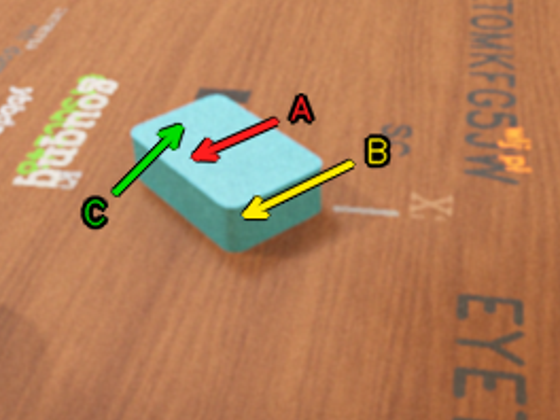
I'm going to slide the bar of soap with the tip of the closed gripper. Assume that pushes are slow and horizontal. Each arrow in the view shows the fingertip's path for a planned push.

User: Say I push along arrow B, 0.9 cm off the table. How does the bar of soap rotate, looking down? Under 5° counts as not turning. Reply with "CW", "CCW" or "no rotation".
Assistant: CW
